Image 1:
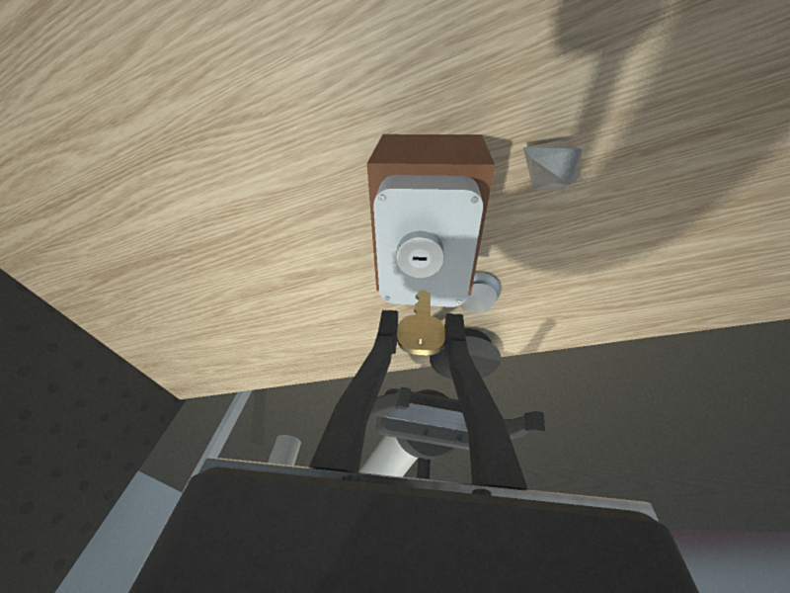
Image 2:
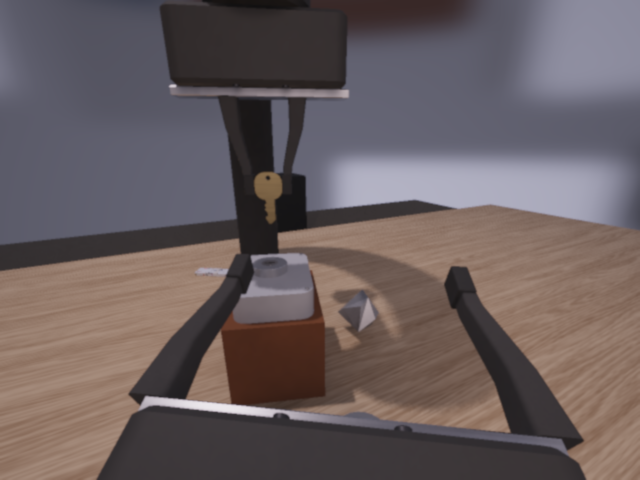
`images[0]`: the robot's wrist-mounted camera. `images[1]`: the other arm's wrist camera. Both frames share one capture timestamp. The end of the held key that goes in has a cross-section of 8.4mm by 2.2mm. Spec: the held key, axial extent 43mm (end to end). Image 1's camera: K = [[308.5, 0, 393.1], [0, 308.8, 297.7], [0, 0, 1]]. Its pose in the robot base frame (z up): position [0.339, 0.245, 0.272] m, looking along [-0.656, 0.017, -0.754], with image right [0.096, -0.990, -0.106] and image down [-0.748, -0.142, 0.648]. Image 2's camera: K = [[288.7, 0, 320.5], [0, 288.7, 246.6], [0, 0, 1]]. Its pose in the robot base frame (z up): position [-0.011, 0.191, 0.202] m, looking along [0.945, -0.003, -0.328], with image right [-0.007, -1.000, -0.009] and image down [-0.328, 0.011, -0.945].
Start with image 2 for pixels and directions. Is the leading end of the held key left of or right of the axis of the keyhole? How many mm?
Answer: right, 3 mm

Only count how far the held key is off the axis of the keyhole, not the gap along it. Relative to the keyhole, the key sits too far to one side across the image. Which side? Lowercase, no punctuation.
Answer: right

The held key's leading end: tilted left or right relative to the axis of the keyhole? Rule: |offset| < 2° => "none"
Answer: none

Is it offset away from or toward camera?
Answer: Away
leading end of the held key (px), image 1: x=422, y=291
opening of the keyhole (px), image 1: x=419, y=258
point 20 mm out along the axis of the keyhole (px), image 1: x=418, y=277
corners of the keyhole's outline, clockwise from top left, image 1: x=412, y=256, x=427, y=257, x=426, y=260, x=412, y=260
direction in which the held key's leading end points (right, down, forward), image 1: [0.10, -0.65, 0.75]
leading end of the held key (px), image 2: x=270, y=222
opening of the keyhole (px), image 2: x=269, y=262
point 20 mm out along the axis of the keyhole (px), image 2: x=268, y=241
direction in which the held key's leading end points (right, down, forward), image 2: [0.00, 0.94, 0.33]
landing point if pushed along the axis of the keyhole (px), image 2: x=273, y=261
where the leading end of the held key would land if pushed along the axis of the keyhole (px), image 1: x=424, y=255

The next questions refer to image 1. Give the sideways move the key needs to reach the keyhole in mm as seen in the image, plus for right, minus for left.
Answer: -3 mm
